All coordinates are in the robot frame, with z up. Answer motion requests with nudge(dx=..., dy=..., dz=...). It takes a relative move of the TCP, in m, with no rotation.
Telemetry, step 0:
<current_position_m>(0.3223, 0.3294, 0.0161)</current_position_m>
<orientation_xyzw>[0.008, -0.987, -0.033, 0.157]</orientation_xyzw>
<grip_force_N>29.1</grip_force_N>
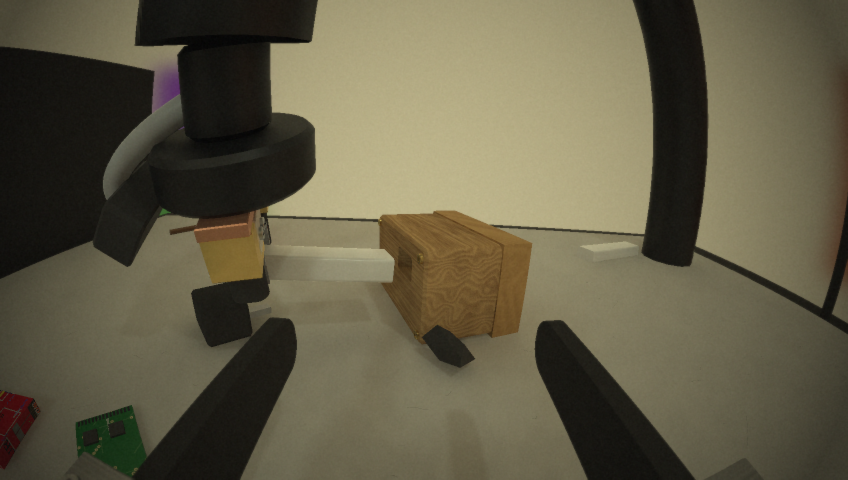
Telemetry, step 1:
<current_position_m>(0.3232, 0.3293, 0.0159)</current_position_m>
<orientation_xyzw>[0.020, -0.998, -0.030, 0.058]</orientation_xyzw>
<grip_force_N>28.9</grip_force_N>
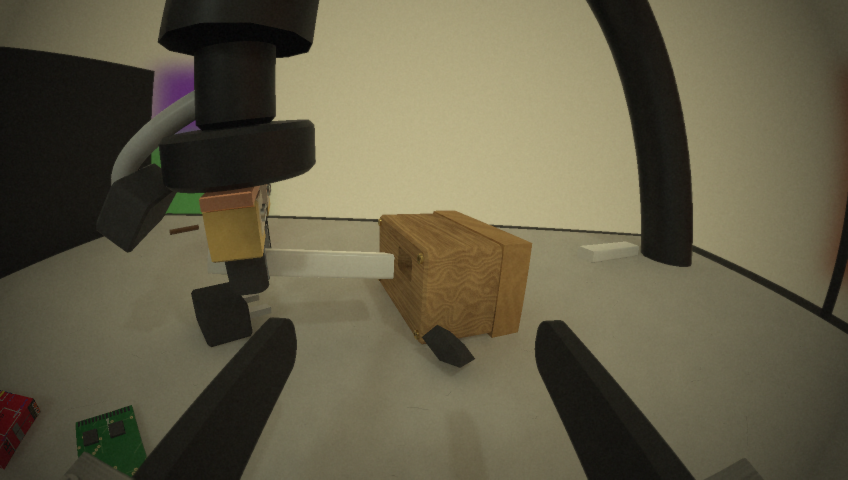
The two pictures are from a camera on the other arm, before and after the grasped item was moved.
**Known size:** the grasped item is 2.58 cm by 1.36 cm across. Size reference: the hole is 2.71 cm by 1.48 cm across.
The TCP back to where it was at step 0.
nudge(dx=-0.0009, dy=0.0001, dz=0.0002)
